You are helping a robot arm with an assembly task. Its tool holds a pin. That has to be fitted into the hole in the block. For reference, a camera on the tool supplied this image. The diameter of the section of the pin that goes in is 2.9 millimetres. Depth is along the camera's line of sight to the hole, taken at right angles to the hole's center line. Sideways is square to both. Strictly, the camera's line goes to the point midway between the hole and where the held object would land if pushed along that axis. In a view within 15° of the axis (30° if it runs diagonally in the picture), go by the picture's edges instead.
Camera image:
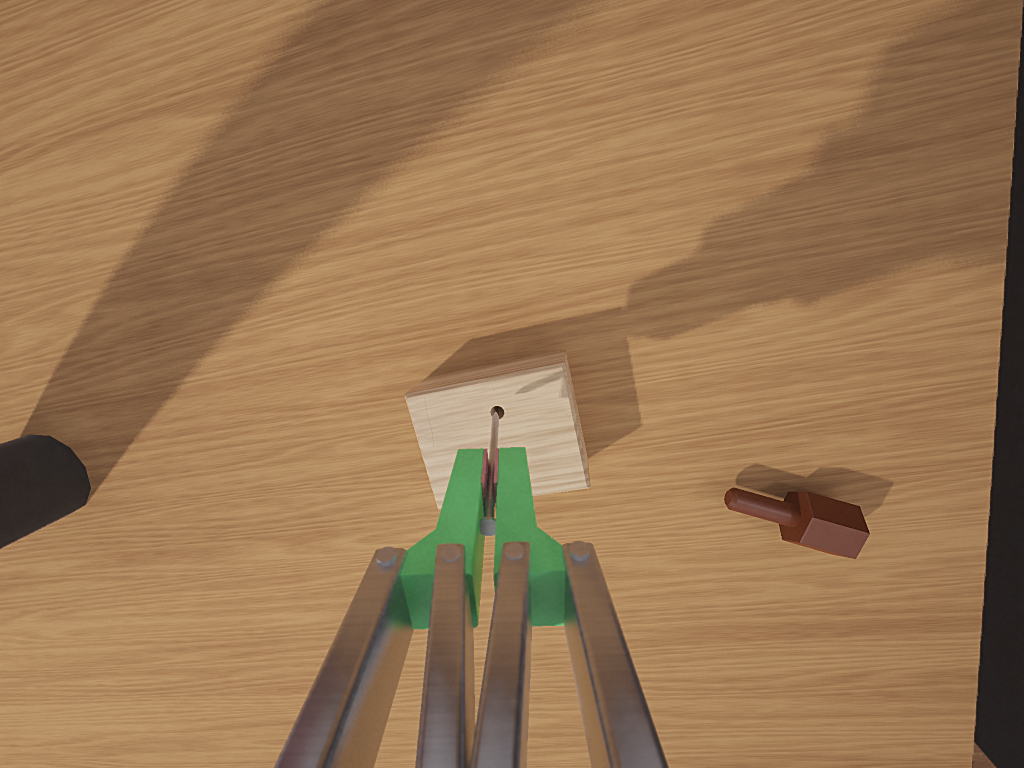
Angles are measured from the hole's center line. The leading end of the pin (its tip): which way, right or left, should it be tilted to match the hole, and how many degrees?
Right, 12°
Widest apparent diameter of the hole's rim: 14 px
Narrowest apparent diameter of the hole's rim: 13 px
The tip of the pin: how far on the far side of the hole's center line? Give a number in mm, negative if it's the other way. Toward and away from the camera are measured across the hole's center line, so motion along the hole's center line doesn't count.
-3.1
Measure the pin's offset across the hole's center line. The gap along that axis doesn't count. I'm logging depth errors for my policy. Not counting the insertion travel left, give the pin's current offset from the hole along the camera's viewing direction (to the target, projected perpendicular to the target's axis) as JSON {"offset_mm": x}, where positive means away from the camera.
{"offset_mm": -3.1}
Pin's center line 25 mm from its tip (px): [493, 448]
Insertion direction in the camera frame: [0.13, -0.25, 0.96]
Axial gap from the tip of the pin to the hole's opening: 8.5 mm
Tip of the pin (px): [495, 412]
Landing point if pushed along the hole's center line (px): [499, 405]
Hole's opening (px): [497, 412]
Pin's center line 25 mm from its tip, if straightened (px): [484, 434]
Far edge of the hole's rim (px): [494, 418]
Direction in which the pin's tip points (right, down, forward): [0.00, -0.46, 0.89]
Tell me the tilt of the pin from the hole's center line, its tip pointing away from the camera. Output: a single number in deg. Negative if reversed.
-8
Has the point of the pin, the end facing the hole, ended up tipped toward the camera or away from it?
Toward the camera
